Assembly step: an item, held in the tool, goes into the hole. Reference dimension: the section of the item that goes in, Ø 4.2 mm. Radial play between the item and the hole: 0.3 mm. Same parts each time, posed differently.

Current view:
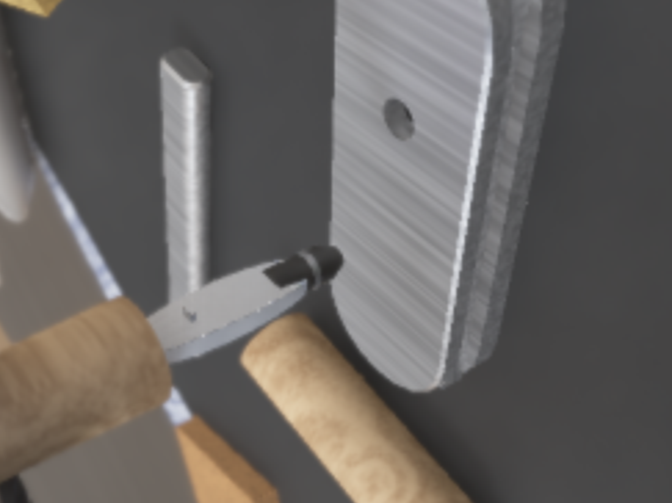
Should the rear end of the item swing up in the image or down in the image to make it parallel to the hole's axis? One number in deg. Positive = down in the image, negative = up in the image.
3
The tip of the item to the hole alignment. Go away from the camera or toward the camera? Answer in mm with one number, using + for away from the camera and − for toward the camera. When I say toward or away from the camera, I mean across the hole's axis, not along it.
-4.1
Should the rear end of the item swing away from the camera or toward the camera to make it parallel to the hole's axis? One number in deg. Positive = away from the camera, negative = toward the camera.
5

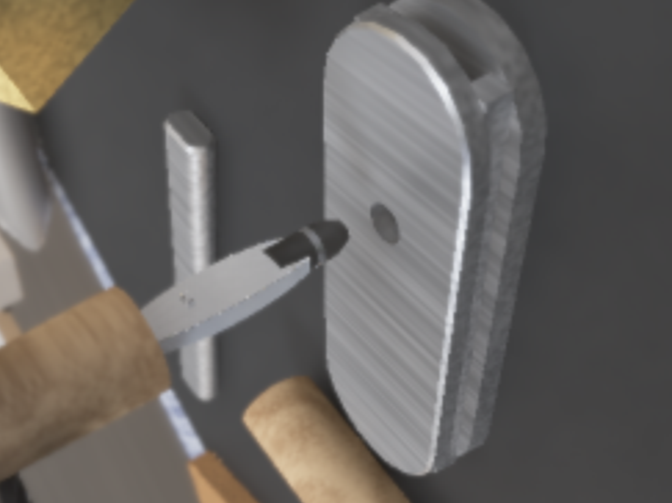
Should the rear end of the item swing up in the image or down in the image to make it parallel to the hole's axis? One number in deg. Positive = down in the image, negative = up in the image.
-1
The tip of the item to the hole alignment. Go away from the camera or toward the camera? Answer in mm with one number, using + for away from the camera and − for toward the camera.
-0.4
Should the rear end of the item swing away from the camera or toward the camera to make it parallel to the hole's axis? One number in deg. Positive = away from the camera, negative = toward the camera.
2

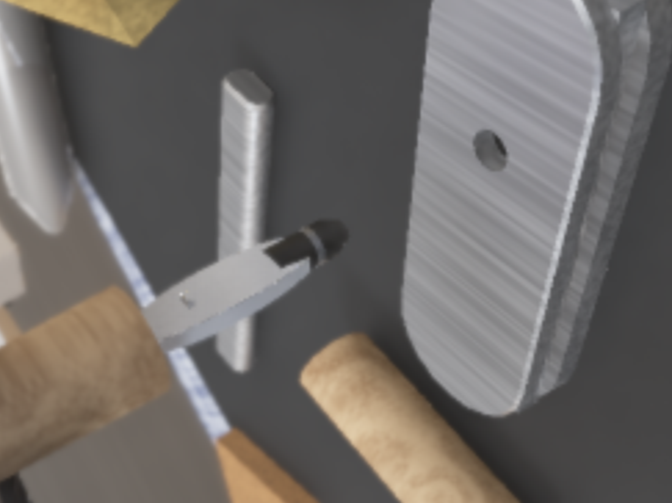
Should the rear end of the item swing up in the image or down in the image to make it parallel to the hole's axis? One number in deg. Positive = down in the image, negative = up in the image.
0
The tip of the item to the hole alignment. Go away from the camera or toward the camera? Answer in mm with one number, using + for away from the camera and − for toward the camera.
0.0
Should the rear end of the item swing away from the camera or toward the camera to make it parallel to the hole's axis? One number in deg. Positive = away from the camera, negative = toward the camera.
0

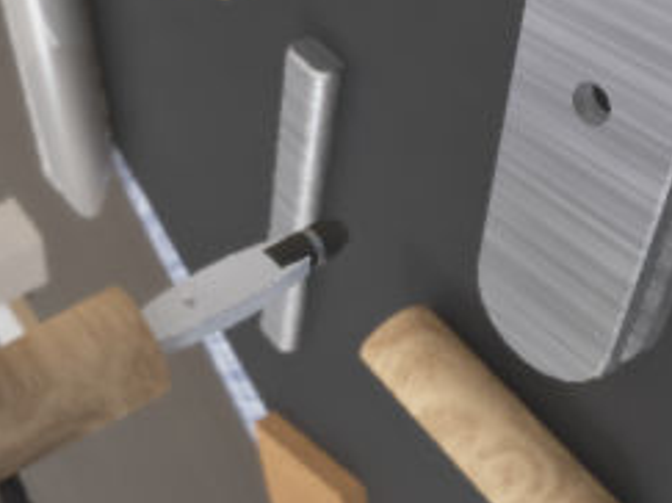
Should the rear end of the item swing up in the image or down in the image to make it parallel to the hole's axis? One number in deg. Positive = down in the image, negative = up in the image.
0
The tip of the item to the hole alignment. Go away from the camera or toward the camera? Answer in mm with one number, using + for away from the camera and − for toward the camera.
-1.7
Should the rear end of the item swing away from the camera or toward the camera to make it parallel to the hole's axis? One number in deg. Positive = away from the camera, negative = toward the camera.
0

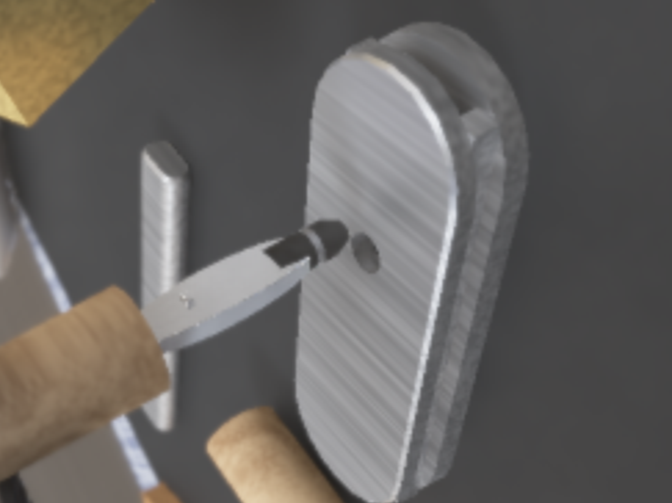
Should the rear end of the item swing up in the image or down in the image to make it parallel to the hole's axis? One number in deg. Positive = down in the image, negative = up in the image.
-3
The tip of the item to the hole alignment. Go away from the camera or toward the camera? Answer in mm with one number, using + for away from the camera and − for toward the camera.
1.9
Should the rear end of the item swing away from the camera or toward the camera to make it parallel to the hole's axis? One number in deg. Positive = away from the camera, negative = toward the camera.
-2

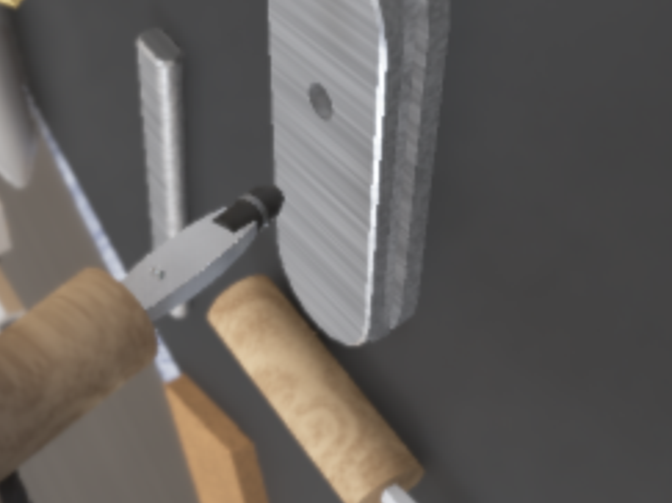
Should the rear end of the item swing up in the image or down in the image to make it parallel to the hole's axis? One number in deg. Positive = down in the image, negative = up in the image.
-9
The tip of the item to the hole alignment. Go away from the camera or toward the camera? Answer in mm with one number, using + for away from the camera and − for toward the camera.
7.0
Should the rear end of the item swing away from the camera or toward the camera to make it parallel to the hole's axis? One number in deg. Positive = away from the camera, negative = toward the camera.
14

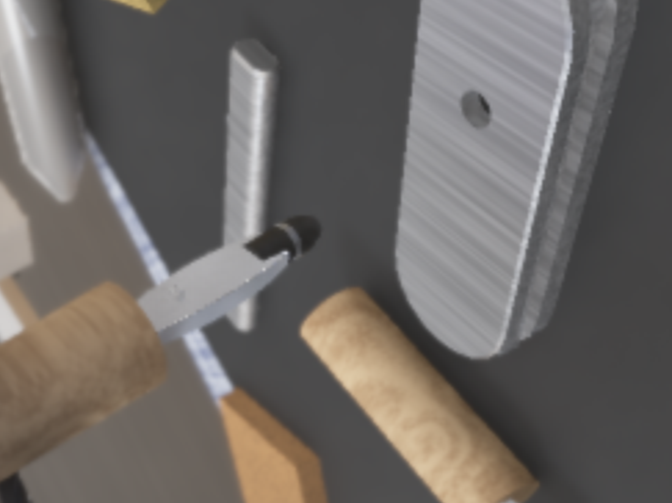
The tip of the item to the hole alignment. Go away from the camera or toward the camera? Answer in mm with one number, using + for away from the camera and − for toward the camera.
6.1
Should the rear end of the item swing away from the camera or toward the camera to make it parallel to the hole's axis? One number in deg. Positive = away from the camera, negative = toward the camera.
7

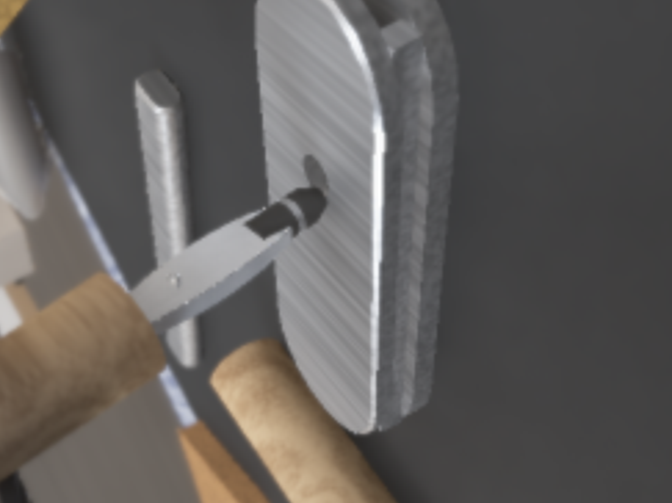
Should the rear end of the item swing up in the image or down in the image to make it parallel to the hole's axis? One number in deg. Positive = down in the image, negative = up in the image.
-7
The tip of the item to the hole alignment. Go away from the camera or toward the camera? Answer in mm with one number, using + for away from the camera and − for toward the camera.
-0.8
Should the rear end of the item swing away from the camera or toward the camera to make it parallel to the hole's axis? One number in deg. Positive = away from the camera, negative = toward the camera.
6
